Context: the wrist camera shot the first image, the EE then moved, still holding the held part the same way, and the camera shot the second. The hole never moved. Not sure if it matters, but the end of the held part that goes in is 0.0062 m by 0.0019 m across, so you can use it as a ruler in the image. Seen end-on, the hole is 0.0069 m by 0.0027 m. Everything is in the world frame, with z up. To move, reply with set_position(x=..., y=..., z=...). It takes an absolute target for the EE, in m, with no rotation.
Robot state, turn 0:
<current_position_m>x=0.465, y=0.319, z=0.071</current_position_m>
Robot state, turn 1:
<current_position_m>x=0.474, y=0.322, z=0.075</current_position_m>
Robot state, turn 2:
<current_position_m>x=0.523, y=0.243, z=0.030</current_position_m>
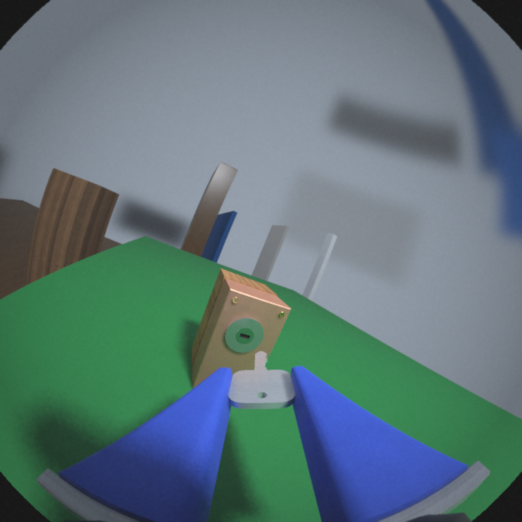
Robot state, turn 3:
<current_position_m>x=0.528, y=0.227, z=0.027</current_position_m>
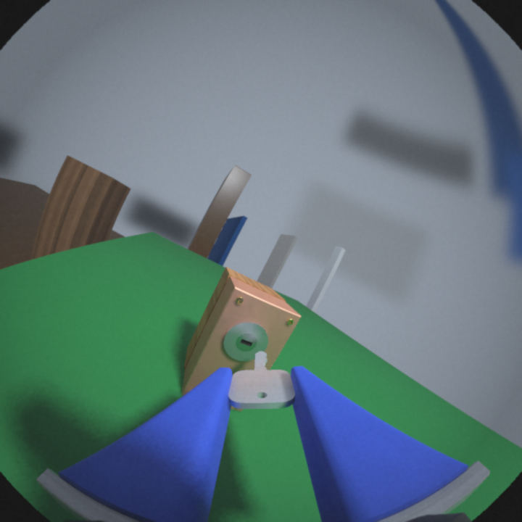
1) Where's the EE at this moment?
x=0.528, y=0.227, z=0.027
